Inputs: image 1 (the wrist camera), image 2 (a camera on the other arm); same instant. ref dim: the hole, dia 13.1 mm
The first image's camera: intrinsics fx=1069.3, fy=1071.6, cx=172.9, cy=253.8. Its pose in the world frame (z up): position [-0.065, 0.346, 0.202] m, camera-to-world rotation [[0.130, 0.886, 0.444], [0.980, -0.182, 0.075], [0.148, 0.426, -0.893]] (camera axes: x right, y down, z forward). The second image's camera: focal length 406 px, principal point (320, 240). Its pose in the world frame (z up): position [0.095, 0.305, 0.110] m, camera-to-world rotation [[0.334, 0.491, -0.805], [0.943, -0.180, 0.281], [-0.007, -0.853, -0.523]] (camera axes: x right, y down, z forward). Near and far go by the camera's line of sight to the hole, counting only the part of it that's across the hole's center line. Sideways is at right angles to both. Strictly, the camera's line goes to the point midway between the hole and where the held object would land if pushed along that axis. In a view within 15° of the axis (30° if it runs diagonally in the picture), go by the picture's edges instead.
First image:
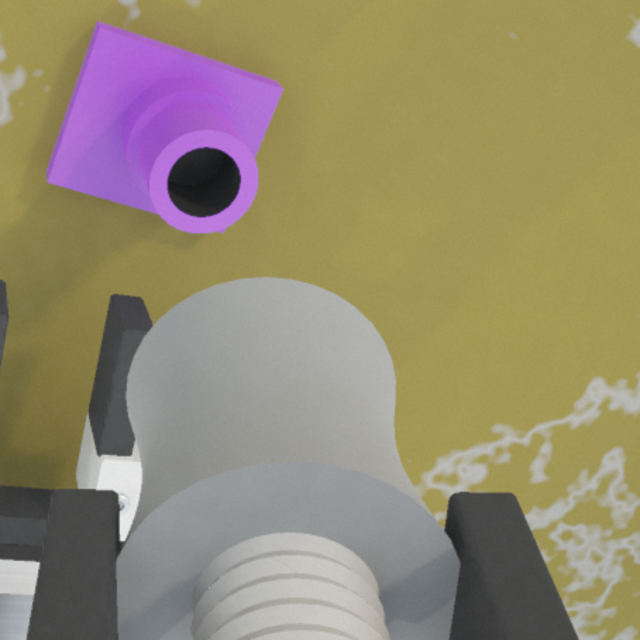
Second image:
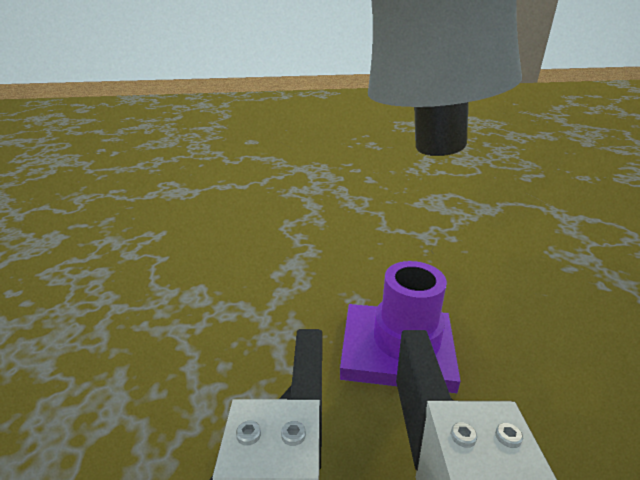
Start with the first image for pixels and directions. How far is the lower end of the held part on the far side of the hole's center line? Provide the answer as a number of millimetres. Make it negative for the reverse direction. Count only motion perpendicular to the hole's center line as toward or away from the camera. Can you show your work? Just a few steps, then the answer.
The first image: tip at (253, 336), hole at (204, 182)
The second image: tip at (440, 146), hole at (415, 278)
Let g be the gap along the axis, d the offset away from the first image's camera, and s the offset to the right in the first image
s ≈ -2.8 mm
In the first image it looks 22.0 mm out along the axis: 0.4 g + 0.91 d + 0.02 s = 22.0
In the second image it looks 33.6 mm out along the axis: 0.81 g - 0.37 d + 0.46 s = 33.6
Solving: g = 45.1 mm, d = 4.4 mm
Answer: 4.4
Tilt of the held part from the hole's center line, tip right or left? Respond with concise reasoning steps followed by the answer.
Tip at (253, 336)
50 mm back along its center line: (284, 596)
If it were straight, that would be at (364, 592)
The difference has a component of 74.8 px left
At about 10.38 px/mm, that's 74.8 / 10.38 = 7.2 mm
Its rear end leans asin(7.2 / 50) = 8° that way, so its tip points right
Answer: Right
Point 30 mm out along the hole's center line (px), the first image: (239, 256)
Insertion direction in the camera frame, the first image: [-0.15, -0.43, 0.89]
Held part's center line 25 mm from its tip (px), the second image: (441, 37)
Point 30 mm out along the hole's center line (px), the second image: (427, 192)
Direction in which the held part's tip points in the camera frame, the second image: [0.16, 0.82, 0.54]
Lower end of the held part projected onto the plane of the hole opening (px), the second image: (419, 288)
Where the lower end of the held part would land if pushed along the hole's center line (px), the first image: (198, 209)
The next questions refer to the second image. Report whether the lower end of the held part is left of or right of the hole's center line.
Right
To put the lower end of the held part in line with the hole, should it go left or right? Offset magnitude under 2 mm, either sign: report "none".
none
